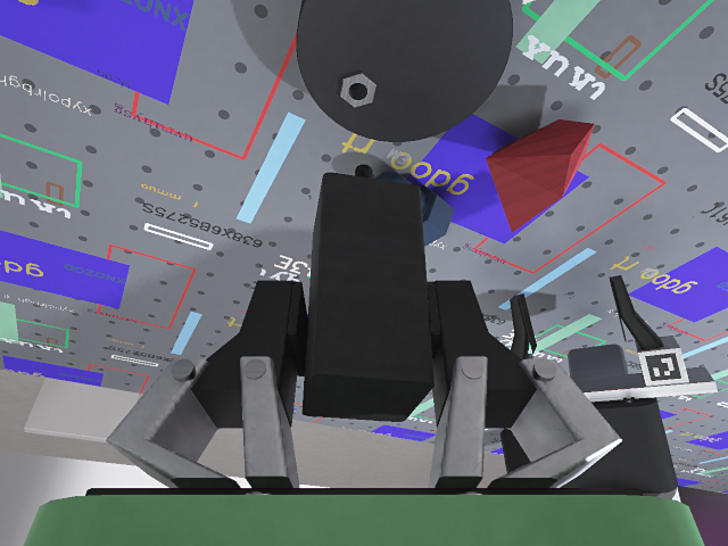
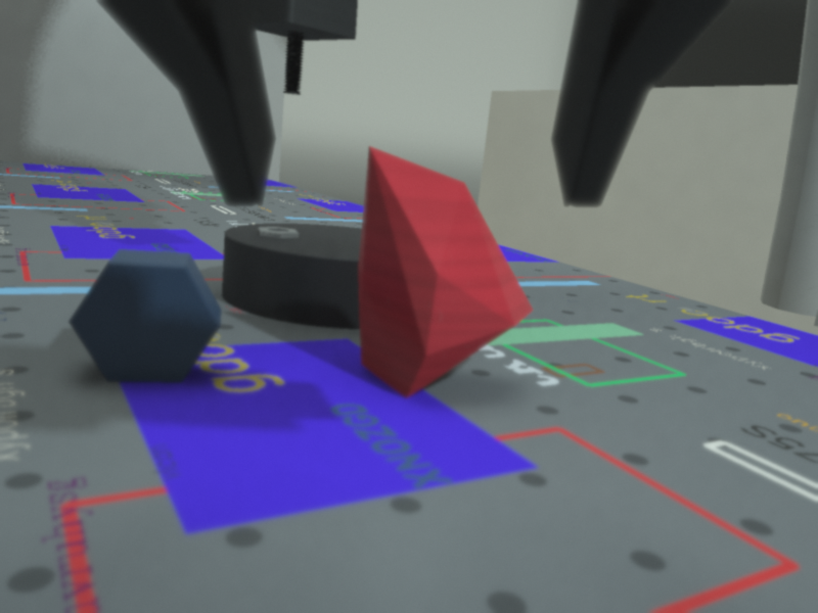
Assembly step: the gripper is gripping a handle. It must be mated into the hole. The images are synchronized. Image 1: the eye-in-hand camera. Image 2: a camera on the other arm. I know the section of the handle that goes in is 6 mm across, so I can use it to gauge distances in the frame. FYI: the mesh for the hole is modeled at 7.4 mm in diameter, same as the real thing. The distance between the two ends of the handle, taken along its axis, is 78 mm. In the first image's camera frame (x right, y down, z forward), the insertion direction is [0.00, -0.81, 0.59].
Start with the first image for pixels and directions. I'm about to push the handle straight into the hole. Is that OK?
Not yet. Move the handle 2.3 mm to the left. Then guide it straight in.
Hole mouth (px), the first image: x=358, y=91
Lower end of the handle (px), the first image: x=363, y=170
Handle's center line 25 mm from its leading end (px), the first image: x=363, y=227
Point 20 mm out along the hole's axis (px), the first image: x=357, y=123
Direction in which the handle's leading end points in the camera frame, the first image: [0.00, -0.81, 0.59]
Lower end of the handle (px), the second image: x=292, y=93
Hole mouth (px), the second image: x=278, y=229
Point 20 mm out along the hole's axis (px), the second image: x=281, y=170
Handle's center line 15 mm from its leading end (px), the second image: x=295, y=45
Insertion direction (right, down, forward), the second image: [-0.10, 0.97, 0.21]
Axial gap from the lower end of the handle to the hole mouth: 45.3 mm
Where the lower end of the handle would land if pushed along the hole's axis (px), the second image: x=283, y=230
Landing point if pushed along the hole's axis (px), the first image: x=363, y=91

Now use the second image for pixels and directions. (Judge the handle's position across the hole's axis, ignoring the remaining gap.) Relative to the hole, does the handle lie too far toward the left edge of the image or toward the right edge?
It lies too far toward the right edge.

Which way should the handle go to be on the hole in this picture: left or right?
left
